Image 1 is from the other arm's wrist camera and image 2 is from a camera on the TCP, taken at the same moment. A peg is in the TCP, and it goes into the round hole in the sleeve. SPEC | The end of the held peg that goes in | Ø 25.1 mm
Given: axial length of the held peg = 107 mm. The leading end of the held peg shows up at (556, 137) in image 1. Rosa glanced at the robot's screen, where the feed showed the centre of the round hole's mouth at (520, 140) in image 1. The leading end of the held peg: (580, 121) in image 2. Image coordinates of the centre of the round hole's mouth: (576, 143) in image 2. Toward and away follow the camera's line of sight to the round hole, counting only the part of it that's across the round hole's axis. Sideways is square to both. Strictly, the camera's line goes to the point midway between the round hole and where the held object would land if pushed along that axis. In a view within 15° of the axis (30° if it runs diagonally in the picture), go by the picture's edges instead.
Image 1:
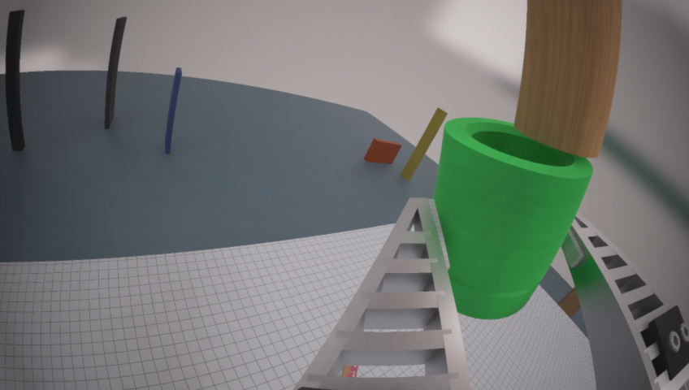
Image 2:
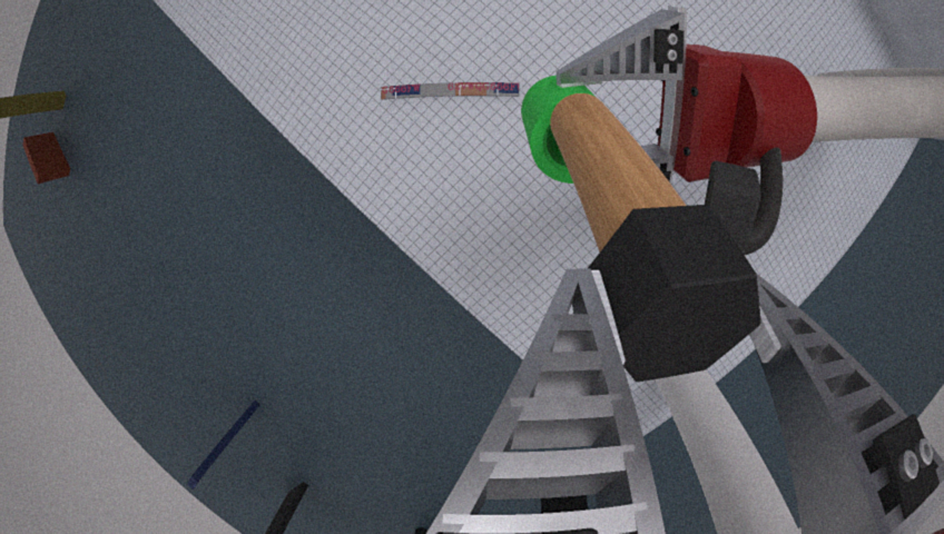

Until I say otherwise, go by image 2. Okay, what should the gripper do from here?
Shift the peg 6 mm left and 9 mm to the far side. Then guide it straight in.
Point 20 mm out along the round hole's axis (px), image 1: (534, 61)
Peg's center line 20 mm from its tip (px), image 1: (570, 62)
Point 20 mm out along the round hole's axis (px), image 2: (587, 164)
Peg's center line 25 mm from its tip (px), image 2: (595, 146)
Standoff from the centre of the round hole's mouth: 2 mm
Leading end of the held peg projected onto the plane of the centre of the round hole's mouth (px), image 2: (578, 119)
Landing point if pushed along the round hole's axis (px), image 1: (554, 146)
